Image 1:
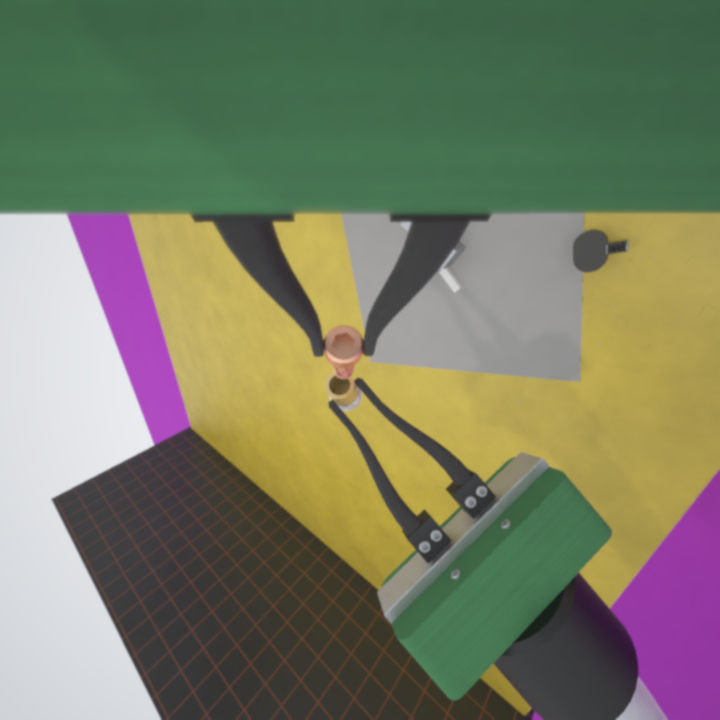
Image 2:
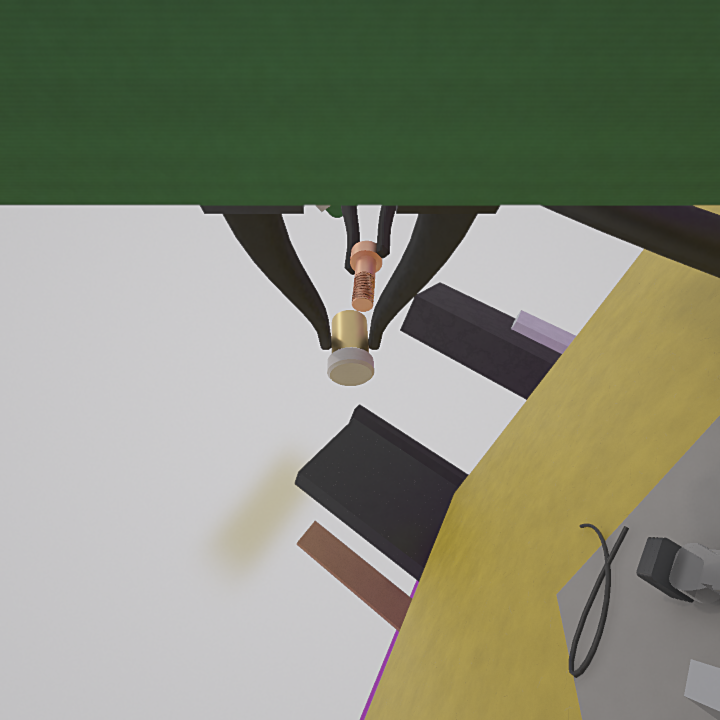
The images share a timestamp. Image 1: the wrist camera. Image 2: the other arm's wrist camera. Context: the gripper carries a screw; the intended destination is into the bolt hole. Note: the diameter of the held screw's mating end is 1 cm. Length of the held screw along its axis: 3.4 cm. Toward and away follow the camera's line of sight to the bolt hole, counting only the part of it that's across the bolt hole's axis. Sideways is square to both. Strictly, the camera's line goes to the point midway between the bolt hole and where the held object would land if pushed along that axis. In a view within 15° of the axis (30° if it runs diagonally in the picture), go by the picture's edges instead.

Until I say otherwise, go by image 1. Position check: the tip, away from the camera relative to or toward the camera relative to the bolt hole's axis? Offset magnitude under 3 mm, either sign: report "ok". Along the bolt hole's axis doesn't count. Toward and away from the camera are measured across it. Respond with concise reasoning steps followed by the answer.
Image 1: tip at (343, 369), bolt hole at (339, 384)
Image 2: tip at (362, 305), bolt hole at (349, 322)
Let g be the gap along the axis, d the offset away from image 1's camera, and s the offset to the right in image 1
s ≈ 5.5 mm
In image 1 it looks 5.1 mm out along the axis: 0.28 g + 0.96 d - 0.06 s = 5.1
In image 2 it looks 7.3 mm out along the axis: 0.74 g - 0.66 d + 0.13 s = 7.3
Solving: g = 11.1 mm, d = 2.4 mm
=> ok
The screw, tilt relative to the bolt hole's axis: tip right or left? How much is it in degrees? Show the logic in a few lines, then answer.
Tip at (343, 369)
30 mm back along its center line: (343, 346)
If it were straight, that would be at (332, 347)
The difference has a component of 9.6 px right
At about 2.58 px/mm, that's 9.6 / 2.58 = 3.7 mm
Its tail end leans asin(3.7 / 30) = 7° that way, so its tip points left
=> Left, 7°
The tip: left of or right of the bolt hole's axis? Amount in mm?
Right, 5.5 mm
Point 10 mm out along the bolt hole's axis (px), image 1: (336, 379)
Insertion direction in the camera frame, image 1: [0.12, 0.29, 0.95]
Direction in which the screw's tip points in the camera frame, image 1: [-0.01, 0.30, 0.95]
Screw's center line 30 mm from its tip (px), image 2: (366, 257)
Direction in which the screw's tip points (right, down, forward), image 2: [-0.09, 0.86, -0.50]
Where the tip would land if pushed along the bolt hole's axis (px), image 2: (363, 324)
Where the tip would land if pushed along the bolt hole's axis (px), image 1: (346, 375)
